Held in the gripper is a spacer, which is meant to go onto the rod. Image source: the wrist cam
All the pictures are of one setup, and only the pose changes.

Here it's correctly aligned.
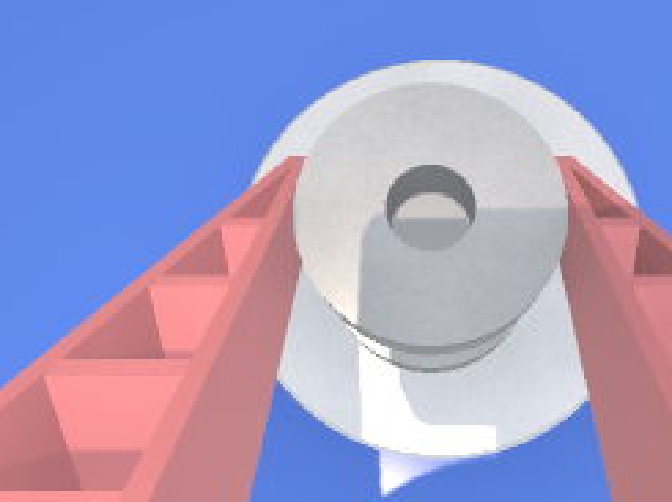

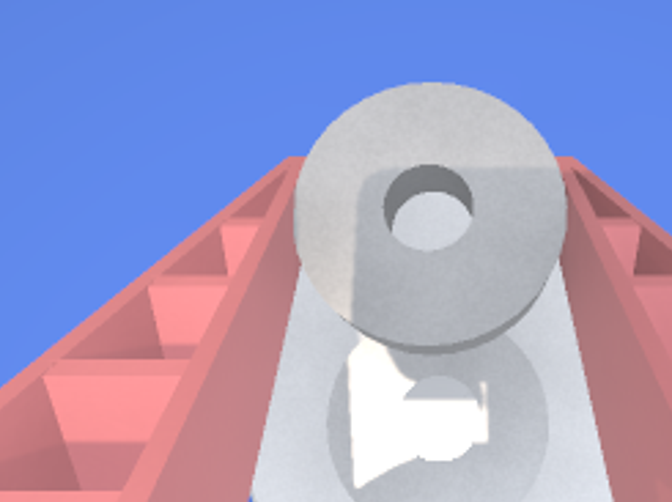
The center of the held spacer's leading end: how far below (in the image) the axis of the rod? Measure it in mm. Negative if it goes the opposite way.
-29.0
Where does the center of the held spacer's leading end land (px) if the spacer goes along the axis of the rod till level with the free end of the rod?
[432, 232]
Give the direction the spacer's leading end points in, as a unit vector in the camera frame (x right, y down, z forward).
[0.05, 0.30, 0.95]

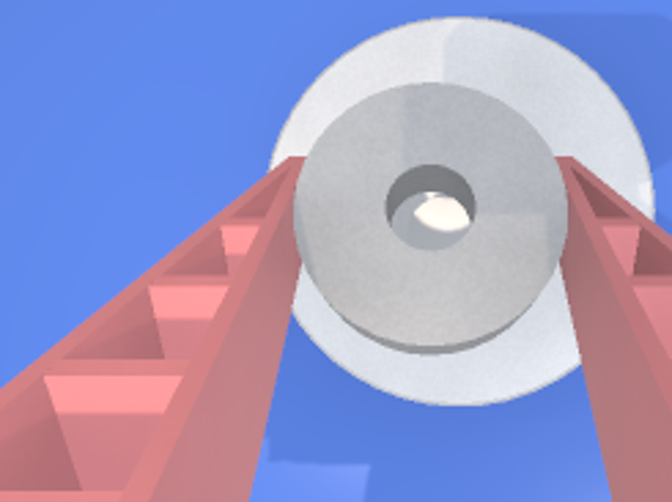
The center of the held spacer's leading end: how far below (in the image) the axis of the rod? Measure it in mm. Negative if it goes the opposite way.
-0.2
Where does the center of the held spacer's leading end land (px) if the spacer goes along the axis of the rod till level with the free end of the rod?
[432, 232]
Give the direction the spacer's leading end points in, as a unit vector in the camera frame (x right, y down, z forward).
[0.00, 0.30, 0.95]

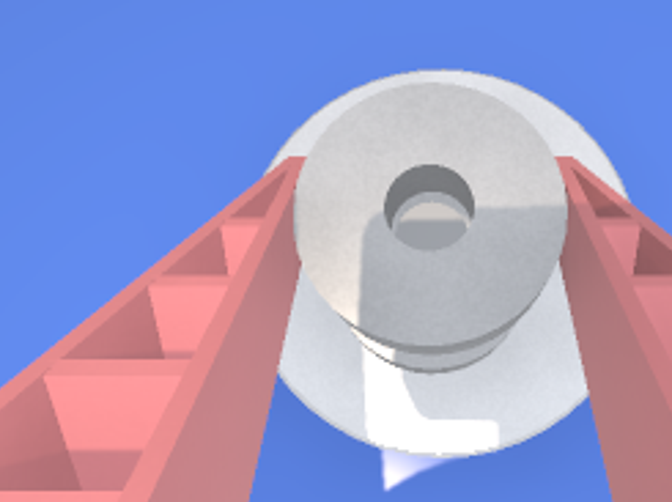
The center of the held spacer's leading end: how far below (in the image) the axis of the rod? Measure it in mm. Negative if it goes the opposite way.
0.1
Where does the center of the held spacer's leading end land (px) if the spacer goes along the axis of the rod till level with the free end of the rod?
[431, 238]
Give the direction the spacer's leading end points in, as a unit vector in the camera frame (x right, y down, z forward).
[0.03, 0.30, 0.95]

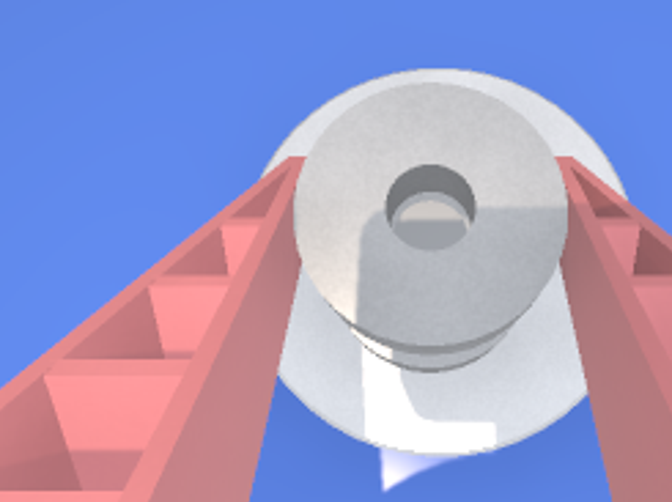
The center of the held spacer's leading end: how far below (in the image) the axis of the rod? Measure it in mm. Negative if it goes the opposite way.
0.3
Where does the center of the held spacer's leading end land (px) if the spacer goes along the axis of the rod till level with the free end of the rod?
[430, 237]
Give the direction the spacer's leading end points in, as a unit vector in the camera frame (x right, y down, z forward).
[0.00, 0.30, 0.95]

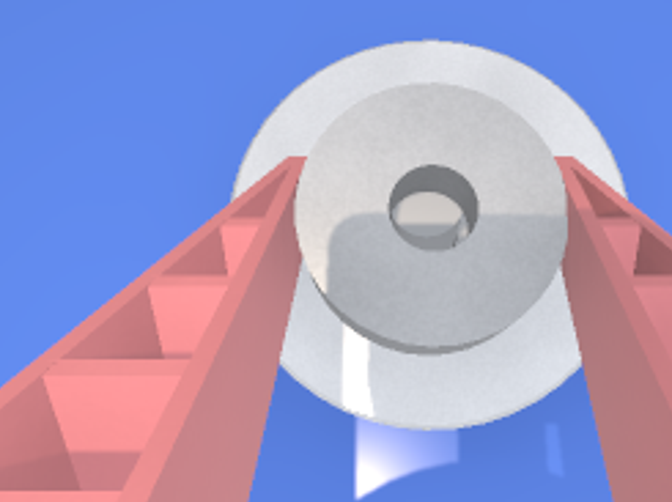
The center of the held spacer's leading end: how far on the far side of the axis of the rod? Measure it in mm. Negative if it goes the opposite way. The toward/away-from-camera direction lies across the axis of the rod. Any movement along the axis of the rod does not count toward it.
-5.3
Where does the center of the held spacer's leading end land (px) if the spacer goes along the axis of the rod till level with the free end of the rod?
[427, 231]
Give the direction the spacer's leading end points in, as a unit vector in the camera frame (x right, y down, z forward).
[-0.07, 0.29, 0.95]
